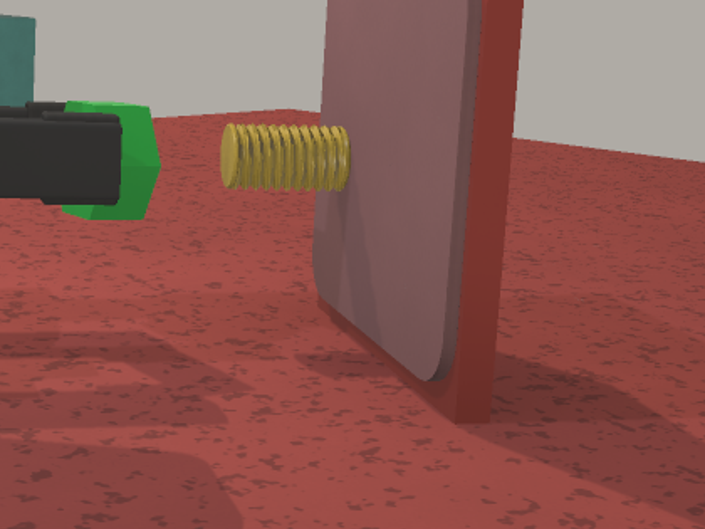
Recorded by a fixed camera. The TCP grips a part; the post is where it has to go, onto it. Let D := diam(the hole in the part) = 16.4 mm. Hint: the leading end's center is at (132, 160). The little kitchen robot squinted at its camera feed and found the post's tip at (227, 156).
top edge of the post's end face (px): (227, 125)
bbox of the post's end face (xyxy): [220, 125, 234, 187]
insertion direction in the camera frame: [0.96, 0.01, 0.26]
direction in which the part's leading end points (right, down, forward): [0.84, -0.01, 0.54]
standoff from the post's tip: 22 mm
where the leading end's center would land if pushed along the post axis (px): (227, 162)
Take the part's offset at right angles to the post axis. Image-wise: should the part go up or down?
Up
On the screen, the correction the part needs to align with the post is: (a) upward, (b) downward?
(a) upward
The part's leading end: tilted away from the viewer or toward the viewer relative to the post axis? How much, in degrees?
away, 17°
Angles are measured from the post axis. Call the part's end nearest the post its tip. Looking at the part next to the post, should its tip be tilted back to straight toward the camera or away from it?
Its tip should be tilted back toward the camera.
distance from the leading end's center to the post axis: 1 mm
